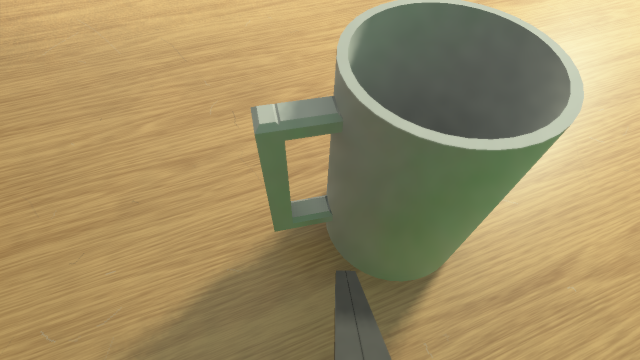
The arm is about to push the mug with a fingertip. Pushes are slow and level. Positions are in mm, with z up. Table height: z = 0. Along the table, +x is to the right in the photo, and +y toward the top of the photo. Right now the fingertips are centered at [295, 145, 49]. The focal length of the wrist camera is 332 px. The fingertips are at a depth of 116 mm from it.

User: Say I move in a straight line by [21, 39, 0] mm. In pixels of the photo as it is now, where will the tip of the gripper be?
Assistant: [390, 186]

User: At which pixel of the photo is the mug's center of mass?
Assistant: [396, 171]

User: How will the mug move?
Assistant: It slides along with almost no turn.
